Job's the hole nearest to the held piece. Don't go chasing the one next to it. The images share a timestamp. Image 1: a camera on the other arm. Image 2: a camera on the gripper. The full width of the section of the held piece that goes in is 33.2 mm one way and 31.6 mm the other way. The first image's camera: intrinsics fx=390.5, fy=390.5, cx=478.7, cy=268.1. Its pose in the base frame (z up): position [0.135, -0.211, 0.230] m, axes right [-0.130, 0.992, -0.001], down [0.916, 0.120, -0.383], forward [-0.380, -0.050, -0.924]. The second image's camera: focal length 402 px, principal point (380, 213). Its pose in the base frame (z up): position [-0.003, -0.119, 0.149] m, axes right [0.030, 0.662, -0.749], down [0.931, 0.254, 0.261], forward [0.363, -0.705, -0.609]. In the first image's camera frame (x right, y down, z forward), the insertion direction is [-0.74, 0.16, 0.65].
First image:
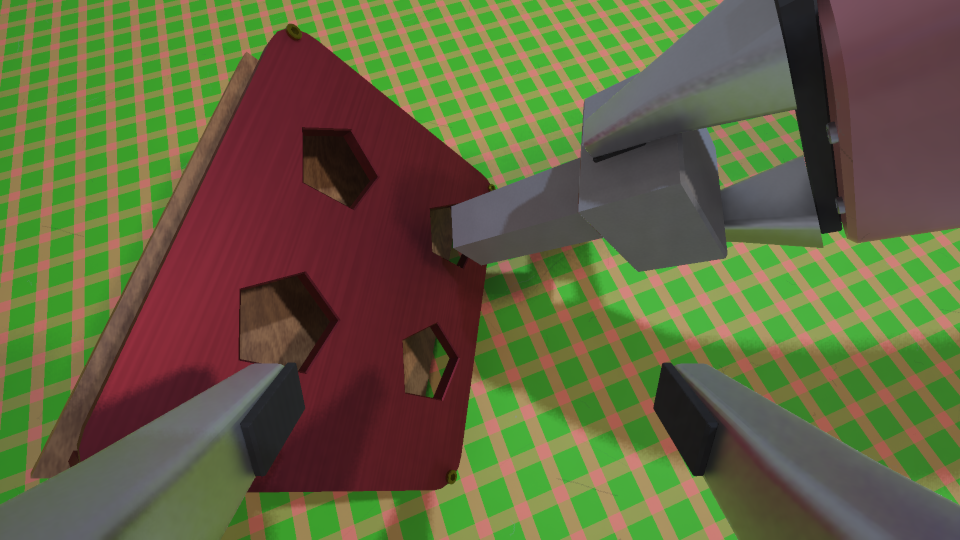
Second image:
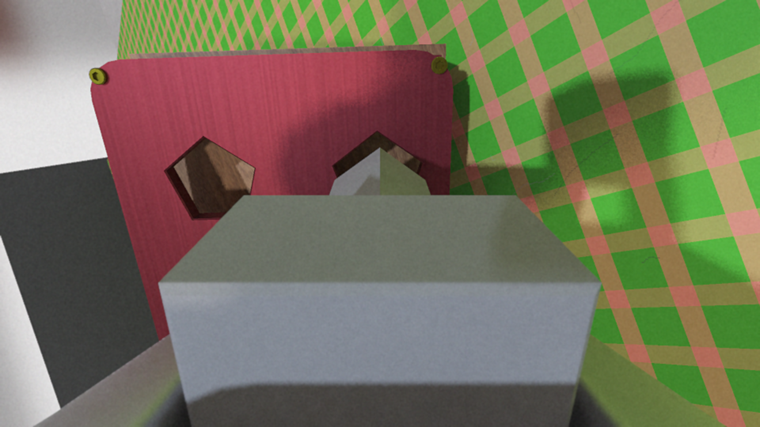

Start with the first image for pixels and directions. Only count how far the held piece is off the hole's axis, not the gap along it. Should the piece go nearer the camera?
No
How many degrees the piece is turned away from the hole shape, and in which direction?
2° clockwise
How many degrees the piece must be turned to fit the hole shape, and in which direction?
2° counterclockwise
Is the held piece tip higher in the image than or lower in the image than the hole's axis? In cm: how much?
lower, 0.18 cm
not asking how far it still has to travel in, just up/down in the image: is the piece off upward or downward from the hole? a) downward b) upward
a
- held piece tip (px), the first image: (472, 231)
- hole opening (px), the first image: (453, 234)
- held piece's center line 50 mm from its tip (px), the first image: (559, 205)
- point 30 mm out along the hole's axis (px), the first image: (497, 220)
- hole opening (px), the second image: (378, 178)
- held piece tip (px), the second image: (379, 193)
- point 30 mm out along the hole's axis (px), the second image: (378, 204)
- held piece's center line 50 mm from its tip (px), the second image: (379, 256)
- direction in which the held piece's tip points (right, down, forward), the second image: [0.00, -0.36, 0.93]
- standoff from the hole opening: 1.36 cm
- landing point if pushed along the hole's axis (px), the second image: (379, 183)
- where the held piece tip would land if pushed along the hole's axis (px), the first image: (453, 237)
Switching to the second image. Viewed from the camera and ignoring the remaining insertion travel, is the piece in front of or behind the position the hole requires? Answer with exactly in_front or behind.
behind
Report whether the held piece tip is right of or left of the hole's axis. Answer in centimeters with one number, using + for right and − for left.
0.05
